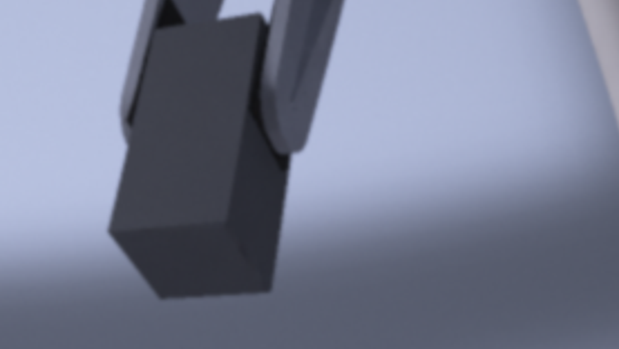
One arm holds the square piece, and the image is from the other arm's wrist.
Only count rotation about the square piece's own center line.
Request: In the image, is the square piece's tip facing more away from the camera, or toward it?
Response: toward
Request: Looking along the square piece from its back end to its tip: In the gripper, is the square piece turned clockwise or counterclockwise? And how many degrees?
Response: 0°
